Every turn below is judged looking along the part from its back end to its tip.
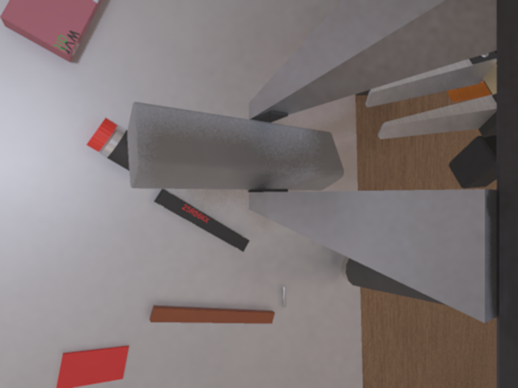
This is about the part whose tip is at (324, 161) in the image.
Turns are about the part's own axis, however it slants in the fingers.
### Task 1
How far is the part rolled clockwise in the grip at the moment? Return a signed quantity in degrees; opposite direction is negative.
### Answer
-23.5
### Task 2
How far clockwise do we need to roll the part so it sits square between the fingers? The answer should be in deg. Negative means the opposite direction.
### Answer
23.5
